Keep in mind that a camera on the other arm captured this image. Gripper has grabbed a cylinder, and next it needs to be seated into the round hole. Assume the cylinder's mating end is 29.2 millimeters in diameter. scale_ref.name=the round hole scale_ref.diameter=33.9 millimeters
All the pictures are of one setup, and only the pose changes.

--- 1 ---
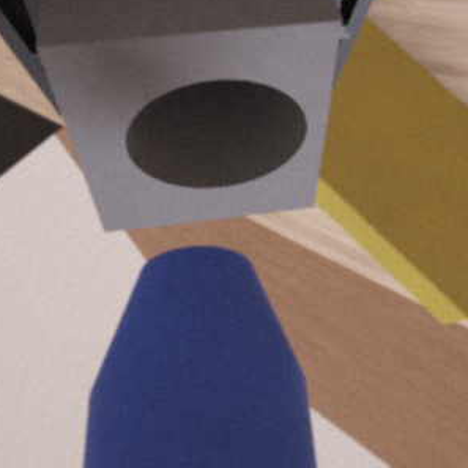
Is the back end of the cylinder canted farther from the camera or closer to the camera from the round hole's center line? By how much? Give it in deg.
Closer, 2.1°
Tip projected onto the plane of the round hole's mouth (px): [186, 131]
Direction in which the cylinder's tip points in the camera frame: [-0.10, -0.74, 0.67]
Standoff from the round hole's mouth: 28 mm

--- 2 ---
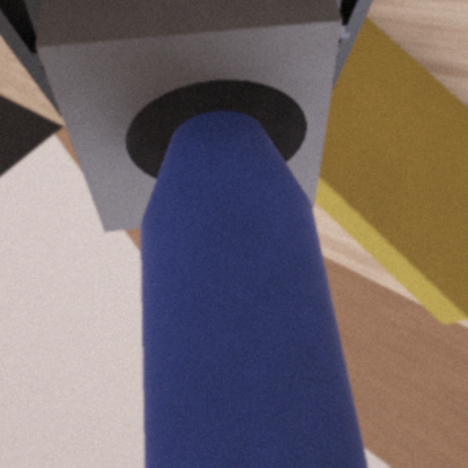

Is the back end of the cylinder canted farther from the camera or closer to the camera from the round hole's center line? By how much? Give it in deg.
0.0°
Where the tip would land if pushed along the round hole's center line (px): [218, 139]
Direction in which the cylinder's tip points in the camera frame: [-0.14, -0.76, 0.64]
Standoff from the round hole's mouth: 0 mm

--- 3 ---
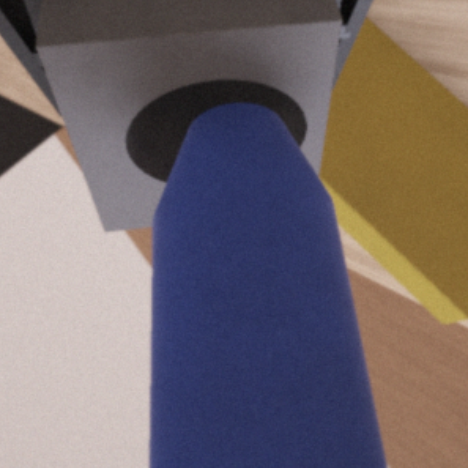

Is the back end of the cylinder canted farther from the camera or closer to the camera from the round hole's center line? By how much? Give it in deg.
Closer, 1.8°
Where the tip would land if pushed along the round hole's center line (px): [234, 122]
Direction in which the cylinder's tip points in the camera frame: [-0.11, -0.74, 0.66]
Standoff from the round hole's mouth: 3 mm

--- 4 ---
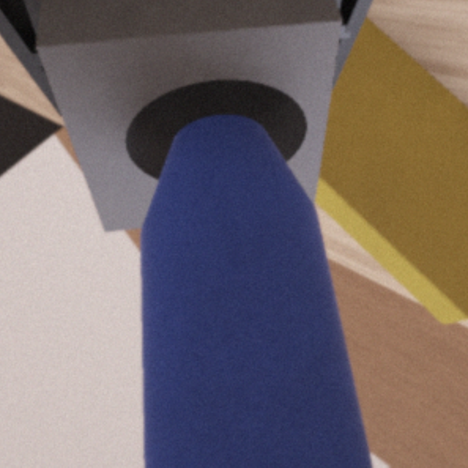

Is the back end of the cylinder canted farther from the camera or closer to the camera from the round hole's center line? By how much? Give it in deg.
0.0°
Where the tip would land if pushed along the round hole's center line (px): [218, 132]
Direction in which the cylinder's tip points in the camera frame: [-0.14, -0.76, 0.64]
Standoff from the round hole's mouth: 3 mm

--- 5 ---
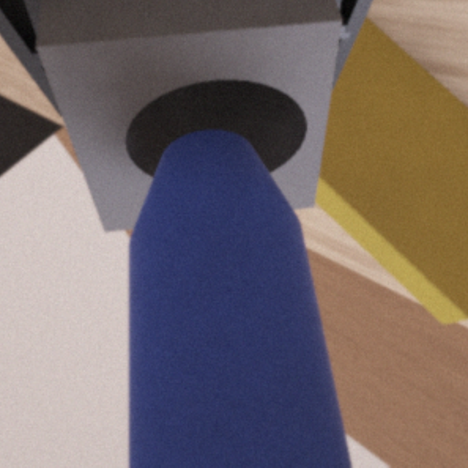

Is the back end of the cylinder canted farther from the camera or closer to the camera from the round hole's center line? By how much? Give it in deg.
Closer, 3.0°
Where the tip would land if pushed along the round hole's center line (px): [206, 149]
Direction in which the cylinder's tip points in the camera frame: [-0.15, -0.72, 0.68]
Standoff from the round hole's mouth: 2 mm

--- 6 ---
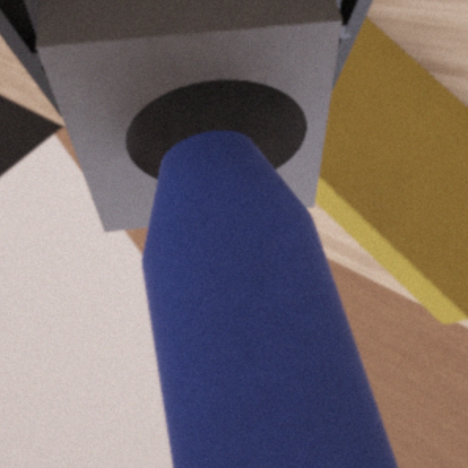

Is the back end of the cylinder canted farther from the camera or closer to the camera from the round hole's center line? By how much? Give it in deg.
Farther, 2.1°
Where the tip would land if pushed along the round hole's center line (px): [206, 140]
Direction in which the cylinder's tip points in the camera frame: [-0.26, -0.76, 0.59]
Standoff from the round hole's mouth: 4 mm

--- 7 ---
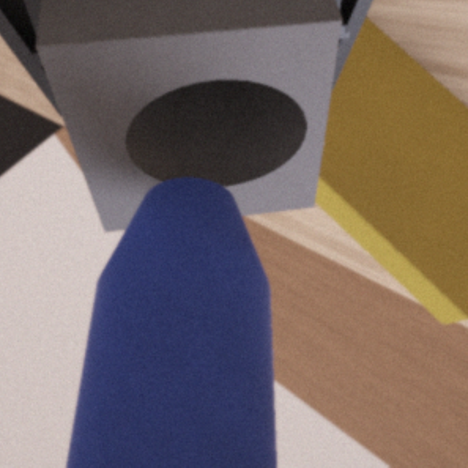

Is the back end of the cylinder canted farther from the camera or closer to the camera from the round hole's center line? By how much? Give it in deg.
Closer, 4.6°
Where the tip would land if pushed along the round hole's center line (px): [187, 169]
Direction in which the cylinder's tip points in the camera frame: [-0.03, -0.71, 0.70]
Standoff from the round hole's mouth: 8 mm

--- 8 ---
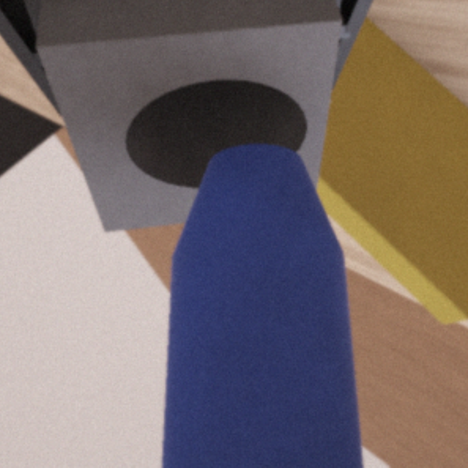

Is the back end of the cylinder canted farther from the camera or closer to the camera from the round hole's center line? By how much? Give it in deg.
Farther, 8.6°
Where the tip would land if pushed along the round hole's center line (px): [252, 140]
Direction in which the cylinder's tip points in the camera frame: [-0.03, -0.86, 0.52]
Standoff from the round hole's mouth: 6 mm
